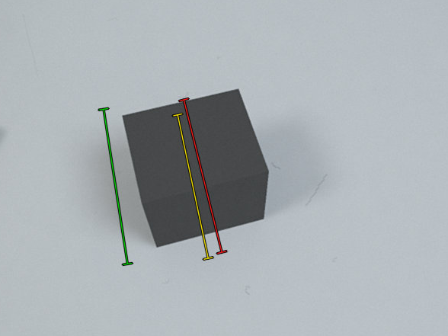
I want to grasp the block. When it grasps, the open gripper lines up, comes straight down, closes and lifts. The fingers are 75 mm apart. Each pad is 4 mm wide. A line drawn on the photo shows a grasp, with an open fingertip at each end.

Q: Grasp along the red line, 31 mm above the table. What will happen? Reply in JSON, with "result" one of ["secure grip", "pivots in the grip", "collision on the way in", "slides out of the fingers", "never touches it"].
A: {"result": "secure grip"}
